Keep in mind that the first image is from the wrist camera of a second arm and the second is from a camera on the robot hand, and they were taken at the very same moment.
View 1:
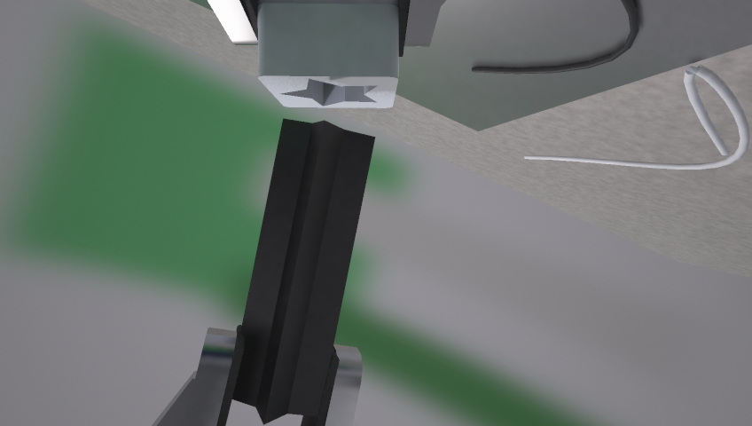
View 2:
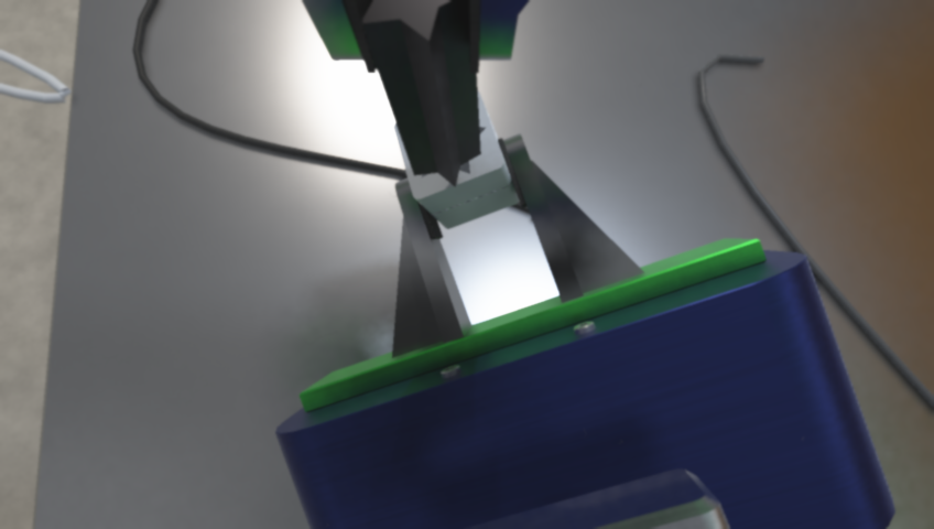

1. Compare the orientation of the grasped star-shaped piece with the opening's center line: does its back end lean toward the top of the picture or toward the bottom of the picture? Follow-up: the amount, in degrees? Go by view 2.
Up, 2°
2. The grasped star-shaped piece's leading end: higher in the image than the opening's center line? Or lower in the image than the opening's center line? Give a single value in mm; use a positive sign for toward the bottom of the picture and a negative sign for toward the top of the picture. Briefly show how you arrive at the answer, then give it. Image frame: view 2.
Tip at (444, 155), opening at (446, 143)
Gap along the axis ≈ 8.6 mm
Pushed straight in, it lands at (453, 168)
Its miss has a component of 26.1 px toward the bottom of the picture
Scale that way ≈ 3.62 px/mm
Offset = 26.1 / 3.62 = 7.2 mm
Final answer: 7.2
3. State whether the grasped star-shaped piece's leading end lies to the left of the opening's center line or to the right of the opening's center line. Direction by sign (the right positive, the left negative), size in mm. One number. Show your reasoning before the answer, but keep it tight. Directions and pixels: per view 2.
Tip at (444, 155), opening at (446, 143)
Gap along the axis ≈ 8.6 mm
Pushed straight in, it lands at (453, 168)
Its miss has a component of 7.4 px to the right
Scale that way ≈ 3.77 px/mm
Offset = 7.4 / 3.77 = 2.0 mm
Final answer: 2.0
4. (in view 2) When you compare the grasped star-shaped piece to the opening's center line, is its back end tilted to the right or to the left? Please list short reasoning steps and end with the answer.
Tip at (444, 155)
30 mm back along its center line: (429, 79)
If it were straight, that would be at (398, 88)
The difference has a component of 29.4 px to the right
At about 5.21 px/mm, that's 29.4 / 5.21 = 5.6 mm
Its back end leans asin(5.6 / 30) = 11° that way, so its tip points to the left
Final answer: Right
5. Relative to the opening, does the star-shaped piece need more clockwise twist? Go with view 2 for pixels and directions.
No.
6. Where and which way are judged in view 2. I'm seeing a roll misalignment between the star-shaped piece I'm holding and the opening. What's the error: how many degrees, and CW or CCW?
17° CW
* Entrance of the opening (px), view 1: (333, 94)
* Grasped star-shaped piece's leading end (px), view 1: (331, 130)
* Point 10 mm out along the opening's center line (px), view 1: (333, 144)
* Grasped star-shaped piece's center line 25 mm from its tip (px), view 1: (304, 263)
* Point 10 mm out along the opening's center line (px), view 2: (435, 125)
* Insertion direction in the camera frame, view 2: [0.24, 0.21, 0.95]
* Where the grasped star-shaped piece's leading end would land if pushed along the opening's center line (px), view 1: (331, 83)
